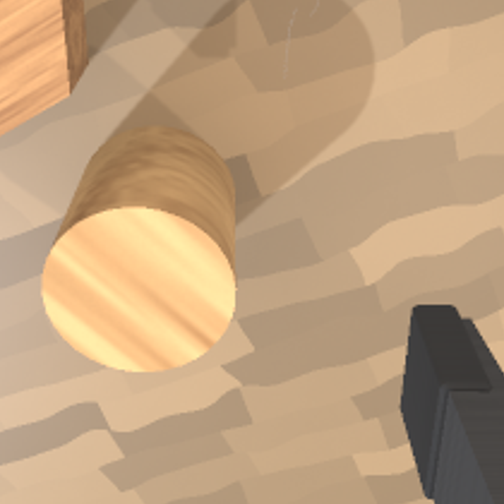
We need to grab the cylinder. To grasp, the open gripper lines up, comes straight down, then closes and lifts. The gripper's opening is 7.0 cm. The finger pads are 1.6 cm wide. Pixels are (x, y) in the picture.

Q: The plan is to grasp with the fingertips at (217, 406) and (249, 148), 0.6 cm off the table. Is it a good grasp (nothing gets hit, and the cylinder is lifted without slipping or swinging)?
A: No
